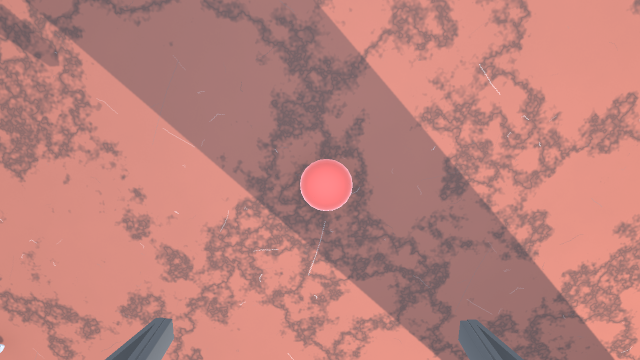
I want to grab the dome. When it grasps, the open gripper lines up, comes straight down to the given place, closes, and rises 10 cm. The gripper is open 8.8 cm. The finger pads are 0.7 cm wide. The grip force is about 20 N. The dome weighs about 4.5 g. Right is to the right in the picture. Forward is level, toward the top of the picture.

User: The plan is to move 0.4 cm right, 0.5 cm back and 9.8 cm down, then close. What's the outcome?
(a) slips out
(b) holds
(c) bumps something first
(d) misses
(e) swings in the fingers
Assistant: d

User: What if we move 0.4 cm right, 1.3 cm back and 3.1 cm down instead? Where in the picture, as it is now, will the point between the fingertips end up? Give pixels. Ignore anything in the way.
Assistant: (328, 309)

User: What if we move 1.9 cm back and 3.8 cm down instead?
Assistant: (317, 312)

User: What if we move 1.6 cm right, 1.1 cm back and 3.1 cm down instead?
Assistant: (357, 304)
